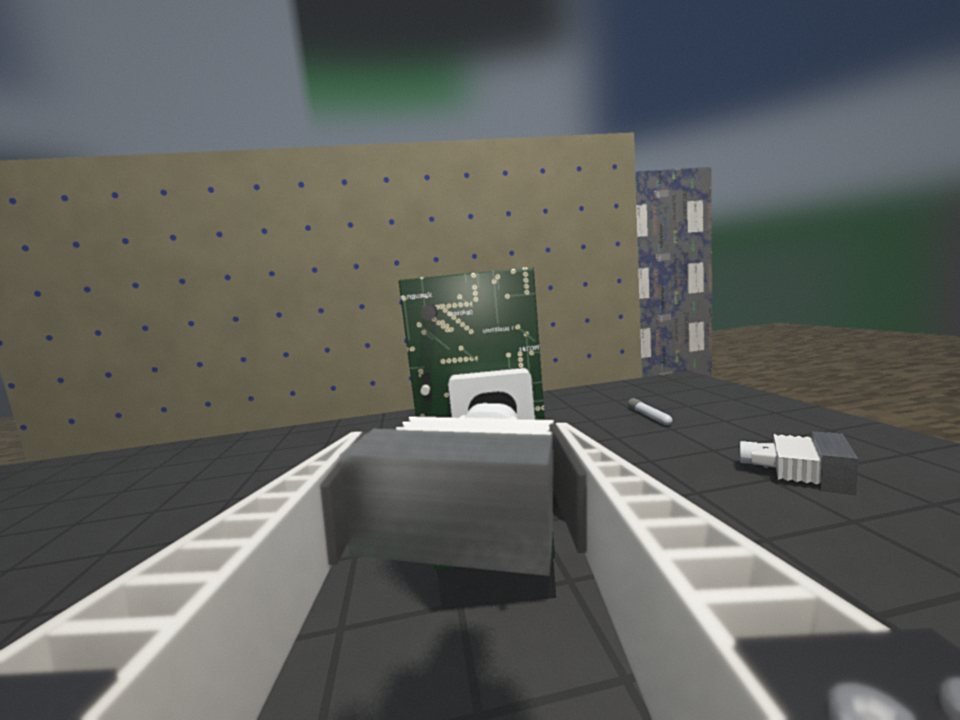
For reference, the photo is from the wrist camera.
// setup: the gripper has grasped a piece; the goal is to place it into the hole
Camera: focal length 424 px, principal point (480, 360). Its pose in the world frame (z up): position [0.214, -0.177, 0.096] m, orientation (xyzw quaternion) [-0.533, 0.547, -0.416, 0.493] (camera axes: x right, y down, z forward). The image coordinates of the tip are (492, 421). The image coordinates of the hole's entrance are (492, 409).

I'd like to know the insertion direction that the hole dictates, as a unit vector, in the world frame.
[1.00, 0.07, 0.00]
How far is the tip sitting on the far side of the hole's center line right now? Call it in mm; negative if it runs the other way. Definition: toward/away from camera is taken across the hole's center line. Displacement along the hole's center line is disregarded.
-2
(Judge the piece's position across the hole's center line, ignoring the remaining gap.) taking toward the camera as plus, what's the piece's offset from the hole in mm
+2 mm
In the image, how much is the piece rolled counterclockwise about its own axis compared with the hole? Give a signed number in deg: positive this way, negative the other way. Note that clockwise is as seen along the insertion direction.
-3.1
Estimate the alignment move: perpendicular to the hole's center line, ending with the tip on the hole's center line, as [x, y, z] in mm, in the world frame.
[0.1, -0.8, -1.6]
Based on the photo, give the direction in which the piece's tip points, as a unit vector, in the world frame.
[0.99, -0.15, 0.00]
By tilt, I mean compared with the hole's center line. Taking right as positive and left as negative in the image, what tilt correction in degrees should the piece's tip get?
-12.9°
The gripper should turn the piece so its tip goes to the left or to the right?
So the tip goes to the left.
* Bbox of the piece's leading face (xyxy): [467, 403, 517, 439]
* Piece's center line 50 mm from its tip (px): (450, 495)
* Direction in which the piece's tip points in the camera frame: [0.21, -0.18, 0.96]
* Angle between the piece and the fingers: 13.0°
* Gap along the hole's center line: 20 mm
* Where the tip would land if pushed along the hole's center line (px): (490, 405)
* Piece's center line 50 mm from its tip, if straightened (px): (503, 494)
